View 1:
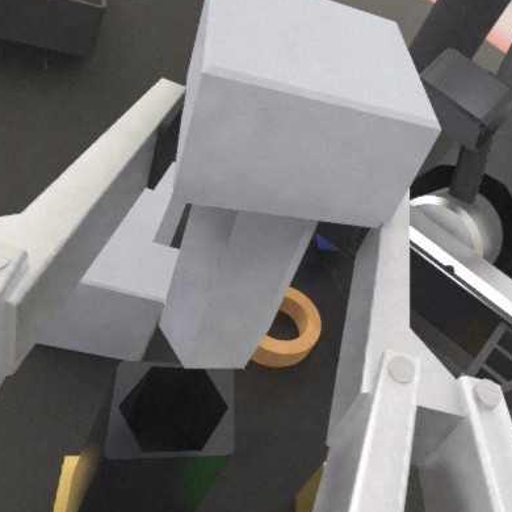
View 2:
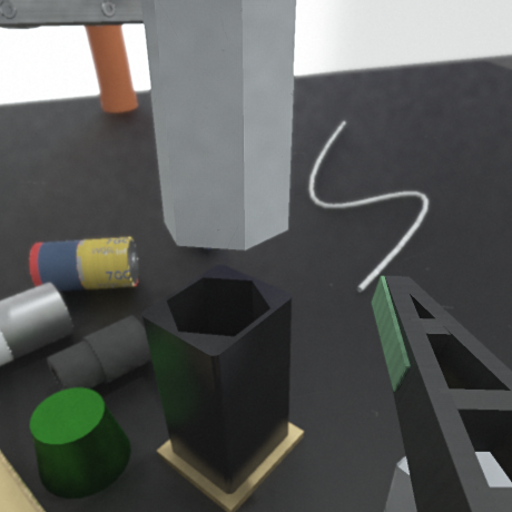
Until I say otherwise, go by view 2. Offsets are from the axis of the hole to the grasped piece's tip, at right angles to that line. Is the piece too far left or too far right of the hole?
right
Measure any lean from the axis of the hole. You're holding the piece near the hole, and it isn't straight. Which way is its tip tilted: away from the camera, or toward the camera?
toward
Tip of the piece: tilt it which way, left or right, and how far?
2° to the right
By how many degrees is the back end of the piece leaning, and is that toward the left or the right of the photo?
2°, toward the right.
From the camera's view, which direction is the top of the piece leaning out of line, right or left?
Right
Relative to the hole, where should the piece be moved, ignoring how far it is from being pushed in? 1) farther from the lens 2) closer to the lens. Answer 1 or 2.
1
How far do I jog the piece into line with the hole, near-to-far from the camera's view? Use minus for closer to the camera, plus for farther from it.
+7 mm
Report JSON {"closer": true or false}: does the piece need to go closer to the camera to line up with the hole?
{"closer": false}
